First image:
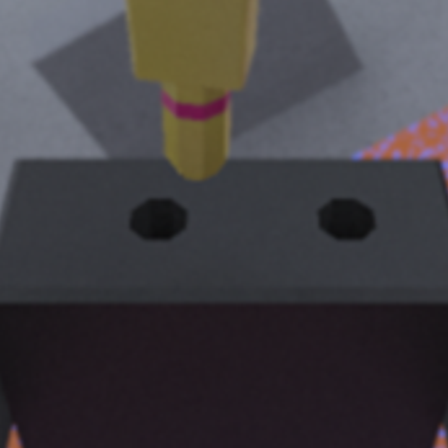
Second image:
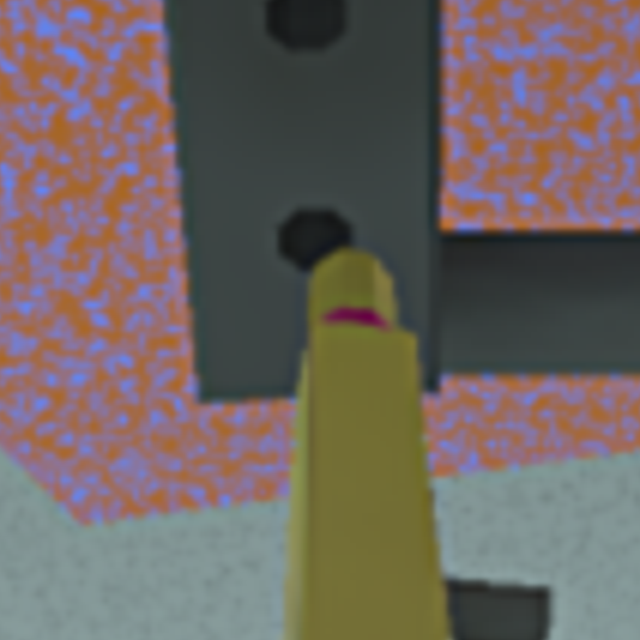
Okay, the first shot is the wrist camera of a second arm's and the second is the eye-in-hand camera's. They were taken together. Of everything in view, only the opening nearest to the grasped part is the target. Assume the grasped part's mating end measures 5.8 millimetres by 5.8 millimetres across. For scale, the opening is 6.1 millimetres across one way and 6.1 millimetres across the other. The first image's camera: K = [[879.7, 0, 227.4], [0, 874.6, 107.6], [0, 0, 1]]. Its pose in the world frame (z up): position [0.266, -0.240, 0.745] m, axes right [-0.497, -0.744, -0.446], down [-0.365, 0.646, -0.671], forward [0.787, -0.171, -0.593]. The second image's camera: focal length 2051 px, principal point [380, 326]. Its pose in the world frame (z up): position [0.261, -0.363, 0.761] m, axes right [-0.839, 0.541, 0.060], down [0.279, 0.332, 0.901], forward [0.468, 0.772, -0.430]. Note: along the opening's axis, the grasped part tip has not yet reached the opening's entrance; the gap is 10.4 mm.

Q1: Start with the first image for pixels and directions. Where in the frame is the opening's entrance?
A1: [158, 219]
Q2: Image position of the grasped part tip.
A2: [197, 166]
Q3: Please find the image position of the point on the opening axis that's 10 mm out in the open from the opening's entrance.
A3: [153, 151]
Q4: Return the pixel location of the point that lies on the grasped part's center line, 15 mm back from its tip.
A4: [195, 40]
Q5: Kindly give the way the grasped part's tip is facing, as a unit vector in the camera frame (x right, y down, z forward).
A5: [-0.01, 0.77, 0.64]
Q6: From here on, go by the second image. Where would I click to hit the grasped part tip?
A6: [350, 270]
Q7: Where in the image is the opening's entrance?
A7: [315, 239]
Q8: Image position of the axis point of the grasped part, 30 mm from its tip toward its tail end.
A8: [358, 553]
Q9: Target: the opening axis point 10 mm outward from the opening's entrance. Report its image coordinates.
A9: [318, 316]
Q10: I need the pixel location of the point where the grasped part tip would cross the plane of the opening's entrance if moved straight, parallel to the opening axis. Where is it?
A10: [345, 191]
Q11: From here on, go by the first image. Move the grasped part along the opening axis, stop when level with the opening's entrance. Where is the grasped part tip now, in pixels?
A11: [200, 237]
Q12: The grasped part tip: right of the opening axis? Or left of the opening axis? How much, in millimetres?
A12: right, 4.3 mm
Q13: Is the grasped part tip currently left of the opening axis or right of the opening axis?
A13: right
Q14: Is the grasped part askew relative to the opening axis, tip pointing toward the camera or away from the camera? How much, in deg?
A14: toward, 1°
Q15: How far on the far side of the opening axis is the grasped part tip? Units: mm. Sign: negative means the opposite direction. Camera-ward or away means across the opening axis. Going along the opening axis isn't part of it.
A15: -2.9
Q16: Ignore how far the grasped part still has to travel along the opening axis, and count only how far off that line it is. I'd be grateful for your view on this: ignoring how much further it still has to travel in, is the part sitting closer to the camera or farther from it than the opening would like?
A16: closer
